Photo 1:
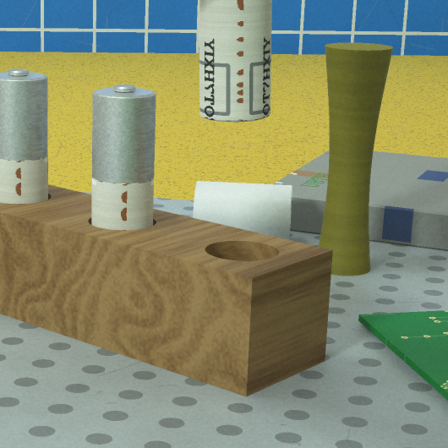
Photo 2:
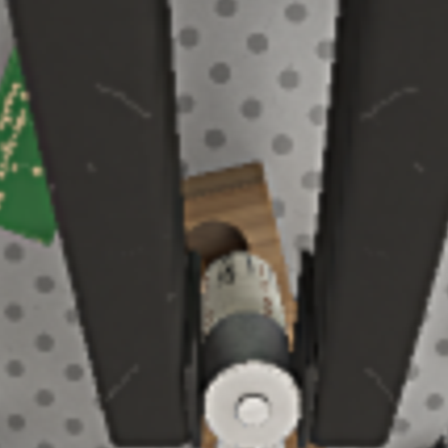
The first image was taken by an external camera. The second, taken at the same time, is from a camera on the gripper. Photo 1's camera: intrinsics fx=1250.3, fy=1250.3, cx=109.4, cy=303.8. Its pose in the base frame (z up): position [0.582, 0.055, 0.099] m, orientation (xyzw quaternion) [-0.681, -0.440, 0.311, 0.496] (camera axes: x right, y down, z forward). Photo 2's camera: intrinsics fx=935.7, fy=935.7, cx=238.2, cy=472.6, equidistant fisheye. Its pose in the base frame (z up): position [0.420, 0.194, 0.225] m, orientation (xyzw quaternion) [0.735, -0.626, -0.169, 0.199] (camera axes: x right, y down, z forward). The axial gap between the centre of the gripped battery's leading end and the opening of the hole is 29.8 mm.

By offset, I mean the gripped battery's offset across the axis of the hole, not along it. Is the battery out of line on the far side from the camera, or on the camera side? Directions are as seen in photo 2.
On the camera side, 2.6 mm.
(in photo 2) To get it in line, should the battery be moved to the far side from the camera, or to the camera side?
To the far side from the camera, 2.6 mm.
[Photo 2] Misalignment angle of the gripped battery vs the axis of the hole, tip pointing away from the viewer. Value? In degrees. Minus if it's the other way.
-1
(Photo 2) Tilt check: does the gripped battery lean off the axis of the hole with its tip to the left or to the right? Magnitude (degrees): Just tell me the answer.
Left, 2 deg
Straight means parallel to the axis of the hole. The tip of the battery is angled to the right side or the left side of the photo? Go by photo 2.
It is angled to the left side.
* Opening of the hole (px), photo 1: (241, 250)
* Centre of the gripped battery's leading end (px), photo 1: (235, 116)
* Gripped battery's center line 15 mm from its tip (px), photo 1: (235, 41)
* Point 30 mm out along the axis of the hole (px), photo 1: (248, 111)
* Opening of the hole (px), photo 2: (214, 254)
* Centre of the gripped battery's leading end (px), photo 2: (239, 288)
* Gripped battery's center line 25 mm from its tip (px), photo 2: (245, 339)
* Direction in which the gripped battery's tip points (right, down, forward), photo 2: [-0.04, -0.52, 0.85]
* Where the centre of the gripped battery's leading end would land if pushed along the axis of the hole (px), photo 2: (239, 244)
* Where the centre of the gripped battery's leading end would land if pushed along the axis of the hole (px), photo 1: (228, 256)
